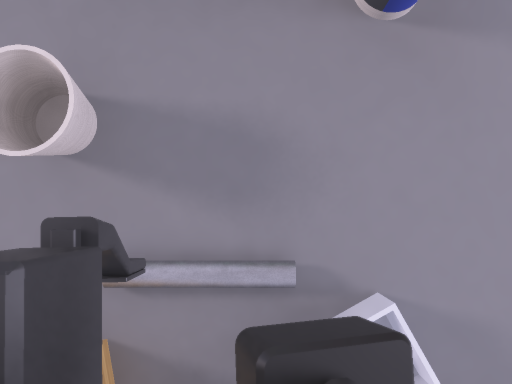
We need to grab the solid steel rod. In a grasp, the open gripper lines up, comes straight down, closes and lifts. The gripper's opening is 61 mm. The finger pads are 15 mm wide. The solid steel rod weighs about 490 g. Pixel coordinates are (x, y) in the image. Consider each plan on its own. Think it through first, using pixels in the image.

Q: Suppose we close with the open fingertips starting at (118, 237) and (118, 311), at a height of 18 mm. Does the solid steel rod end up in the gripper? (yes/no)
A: Way in: clear.
The fingers overlap it by 5 mm from their tips.
They meet a corner or a slope.
That's too steep for friction to hold.
Answer: no

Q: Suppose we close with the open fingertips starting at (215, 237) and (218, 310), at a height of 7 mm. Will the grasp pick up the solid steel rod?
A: Way in: clear.
The fingers overlap it by 16 mm from their tips.
Width at the pads: 22 mm
Once gripped, the pads press on it head-on.
Weight: about 490 g
Center of mass: (200, 274), 13 mm horizontally from the middle of where it's gripped
The pads can hold that.
Answer: Yes.

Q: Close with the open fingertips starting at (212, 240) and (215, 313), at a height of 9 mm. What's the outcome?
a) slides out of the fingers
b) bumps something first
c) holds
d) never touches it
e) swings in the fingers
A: Way in: clear.
The fingers overlap it by 14 mm from their tips.
Width at the pads: 23 mm
Once gripped, the pads press on it head-on.
Weight: about 490 g
Center of mass: (200, 274), 12 mm horizontally from the middle of where it's gripped
The pads can hold that.
Answer: c

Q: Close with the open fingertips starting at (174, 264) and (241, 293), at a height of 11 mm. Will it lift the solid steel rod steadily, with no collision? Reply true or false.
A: Way in: a finger hits the solid steel rod at (168, 273).
Answer: false

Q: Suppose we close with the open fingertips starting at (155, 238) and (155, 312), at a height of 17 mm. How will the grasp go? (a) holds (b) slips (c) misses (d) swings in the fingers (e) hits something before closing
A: Way in: clear.
The fingers overlap it by 6 mm from their tips.
They meet a corner or a slope.
That's too steep for friction to hold.
Answer: b

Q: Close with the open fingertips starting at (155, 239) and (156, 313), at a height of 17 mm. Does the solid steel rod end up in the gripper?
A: Way in: clear.
The fingers overlap it by 6 mm from their tips.
They meet a corner or a slope.
That's too steep for friction to hold.
Answer: No
